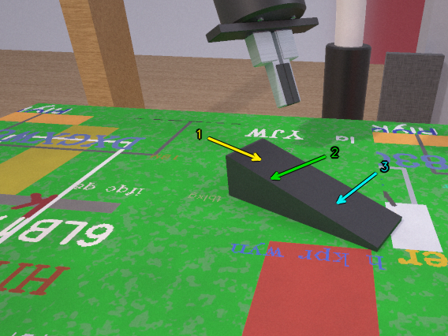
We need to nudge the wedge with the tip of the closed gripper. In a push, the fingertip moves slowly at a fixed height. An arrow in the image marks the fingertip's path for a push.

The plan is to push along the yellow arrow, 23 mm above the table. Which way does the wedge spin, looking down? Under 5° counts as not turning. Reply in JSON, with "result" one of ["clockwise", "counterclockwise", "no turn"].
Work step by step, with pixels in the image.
The push goes from [208, 138] to [259, 159].
In the image, it goes mostly right.
The center of mass is at [292, 187]. Projected to the push's height, it's at [292, 169].
The push's line passes through the center of mass.
Pushing right, through the center of mass, slides it with almost no turn.
Answer: {"result": "no turn"}
